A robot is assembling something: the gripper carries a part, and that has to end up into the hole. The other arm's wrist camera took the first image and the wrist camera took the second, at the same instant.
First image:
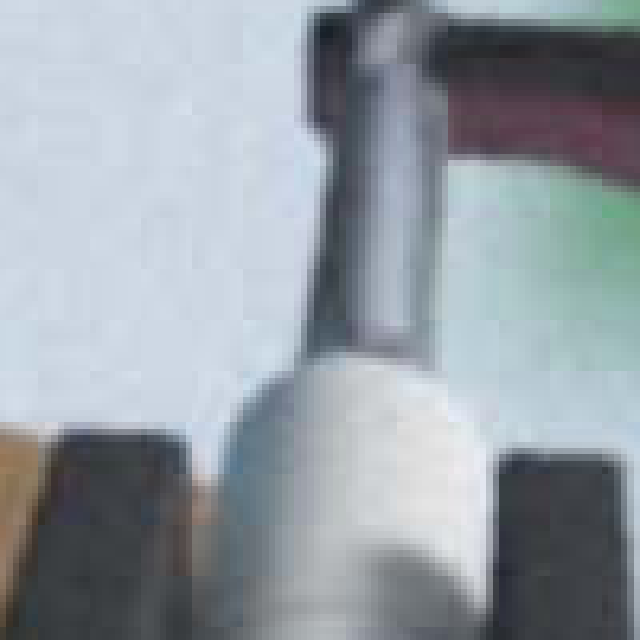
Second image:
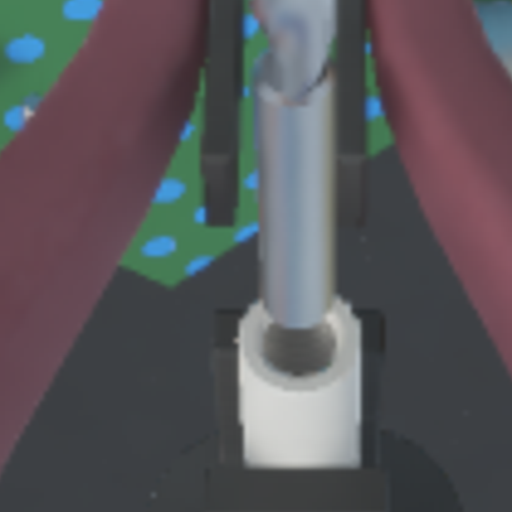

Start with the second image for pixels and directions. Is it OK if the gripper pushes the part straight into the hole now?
Yes. It's lined up and straight, so push it straight in.
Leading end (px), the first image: (362, 393)
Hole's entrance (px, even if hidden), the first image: (354, 467)
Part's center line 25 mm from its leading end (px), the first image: (383, 194)
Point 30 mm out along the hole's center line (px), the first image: (380, 212)
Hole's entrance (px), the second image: (299, 337)
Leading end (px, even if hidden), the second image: (297, 299)
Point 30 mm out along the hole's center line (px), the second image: (296, 168)
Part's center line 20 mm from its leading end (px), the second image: (295, 185)
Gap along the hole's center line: 7.4 mm
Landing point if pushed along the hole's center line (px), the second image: (298, 338)
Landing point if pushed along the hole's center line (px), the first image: (355, 465)
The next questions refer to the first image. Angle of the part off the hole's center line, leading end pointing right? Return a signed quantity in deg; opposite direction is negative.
0
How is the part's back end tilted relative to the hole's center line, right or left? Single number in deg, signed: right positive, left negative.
0
